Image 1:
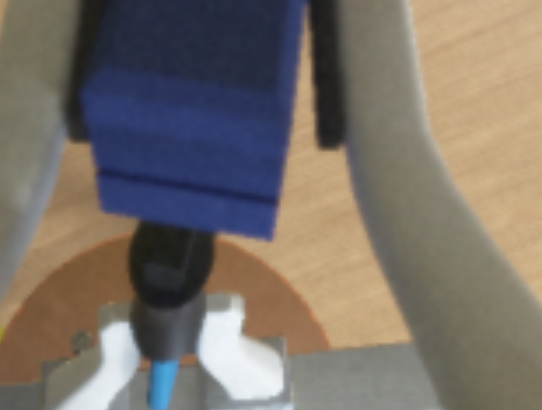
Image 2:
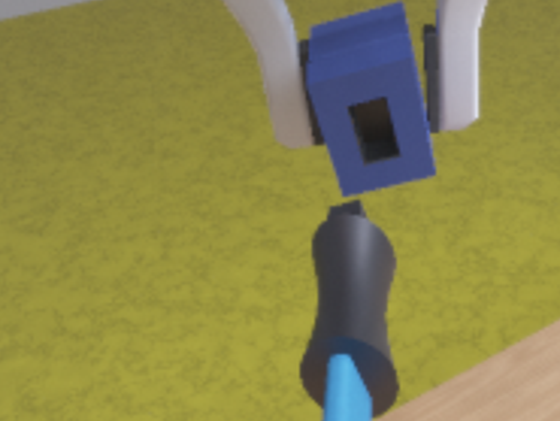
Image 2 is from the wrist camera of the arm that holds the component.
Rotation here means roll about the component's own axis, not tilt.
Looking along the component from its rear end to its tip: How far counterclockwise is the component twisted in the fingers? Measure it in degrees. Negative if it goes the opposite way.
+19.8

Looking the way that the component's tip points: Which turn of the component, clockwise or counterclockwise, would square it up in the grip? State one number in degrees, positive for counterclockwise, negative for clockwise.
-19.8

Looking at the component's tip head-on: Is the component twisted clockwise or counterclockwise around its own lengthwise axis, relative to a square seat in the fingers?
clockwise
